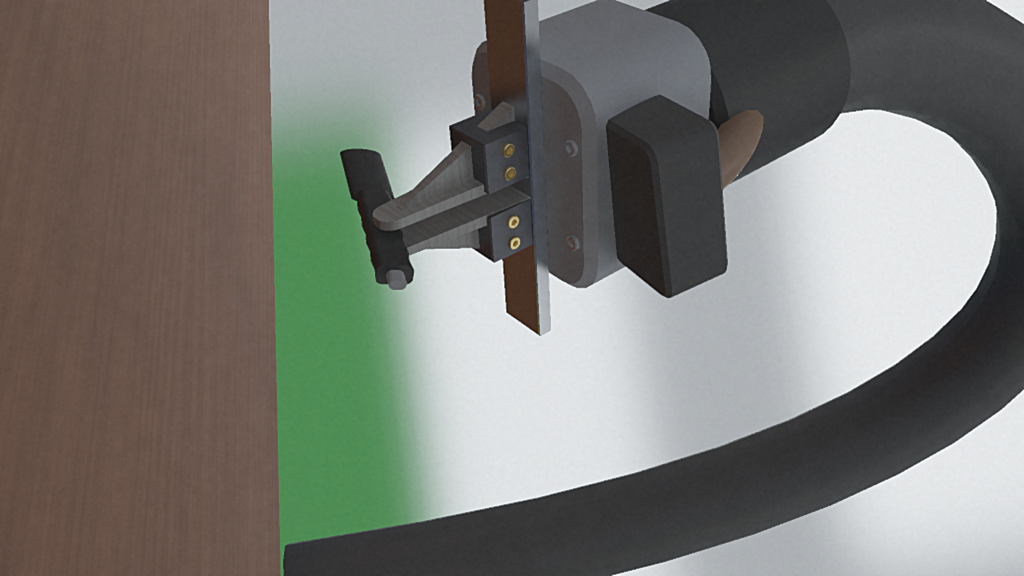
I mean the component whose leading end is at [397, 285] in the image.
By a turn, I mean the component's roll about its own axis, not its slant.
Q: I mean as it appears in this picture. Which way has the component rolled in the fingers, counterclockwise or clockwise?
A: Clockwise
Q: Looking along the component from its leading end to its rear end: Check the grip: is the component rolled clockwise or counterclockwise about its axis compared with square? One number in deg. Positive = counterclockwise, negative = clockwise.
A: -14
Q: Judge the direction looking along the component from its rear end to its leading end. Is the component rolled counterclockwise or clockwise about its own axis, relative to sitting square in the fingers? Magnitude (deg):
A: 14° counterclockwise
